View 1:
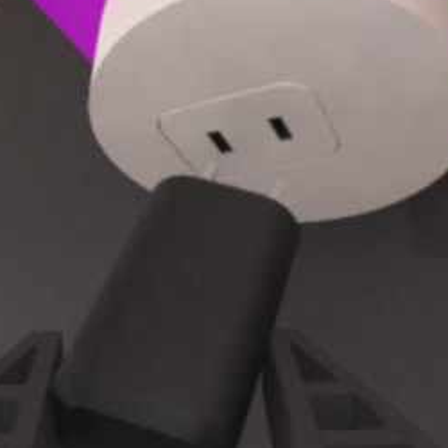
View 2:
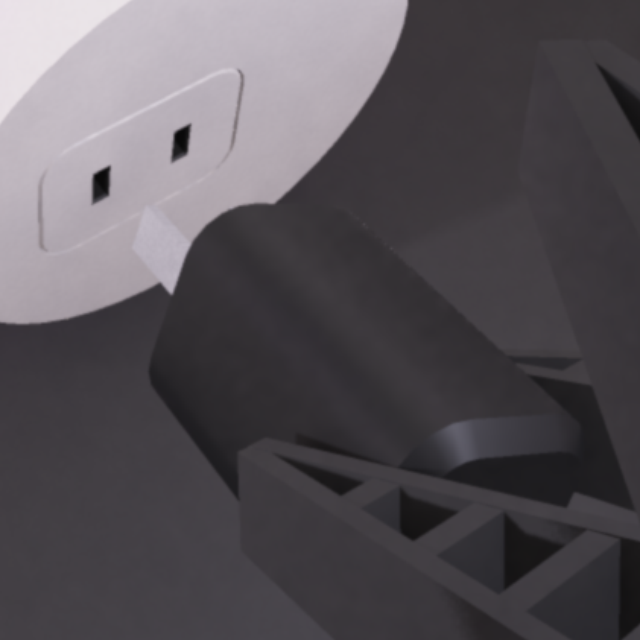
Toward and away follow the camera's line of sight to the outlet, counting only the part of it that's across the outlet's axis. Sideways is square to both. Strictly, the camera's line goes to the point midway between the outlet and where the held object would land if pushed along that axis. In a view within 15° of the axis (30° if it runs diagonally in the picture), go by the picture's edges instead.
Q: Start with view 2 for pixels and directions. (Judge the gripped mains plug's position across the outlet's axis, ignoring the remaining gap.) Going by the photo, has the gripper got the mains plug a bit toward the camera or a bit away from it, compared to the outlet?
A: A bit toward the camera, 0.7 mm.
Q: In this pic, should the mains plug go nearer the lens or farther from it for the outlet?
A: Farther
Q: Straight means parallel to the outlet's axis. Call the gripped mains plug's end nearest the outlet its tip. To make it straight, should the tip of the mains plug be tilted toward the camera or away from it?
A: The tip should be tilted 22° toward the camera.
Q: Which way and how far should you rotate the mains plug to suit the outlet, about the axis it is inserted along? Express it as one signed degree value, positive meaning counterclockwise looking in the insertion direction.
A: +28°
